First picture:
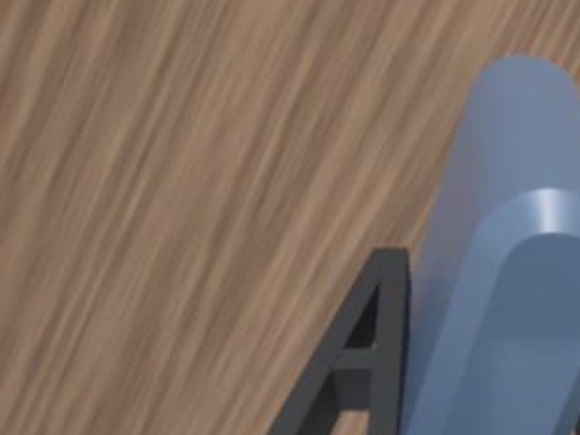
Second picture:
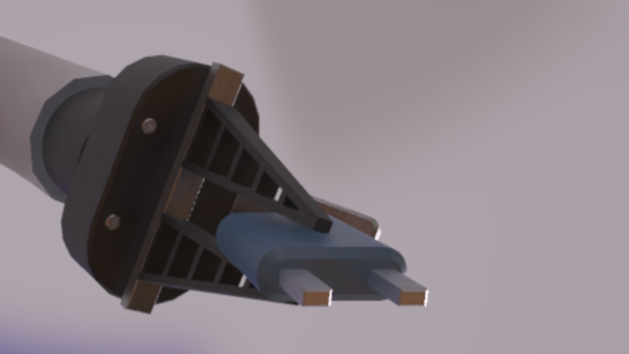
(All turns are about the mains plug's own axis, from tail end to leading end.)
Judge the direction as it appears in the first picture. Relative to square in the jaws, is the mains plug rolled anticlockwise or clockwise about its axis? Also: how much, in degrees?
clockwise, 19 degrees
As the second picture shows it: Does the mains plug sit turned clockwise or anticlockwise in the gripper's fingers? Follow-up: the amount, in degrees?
anticlockwise, 19 degrees
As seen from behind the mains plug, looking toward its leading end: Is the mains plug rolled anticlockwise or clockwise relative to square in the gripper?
clockwise
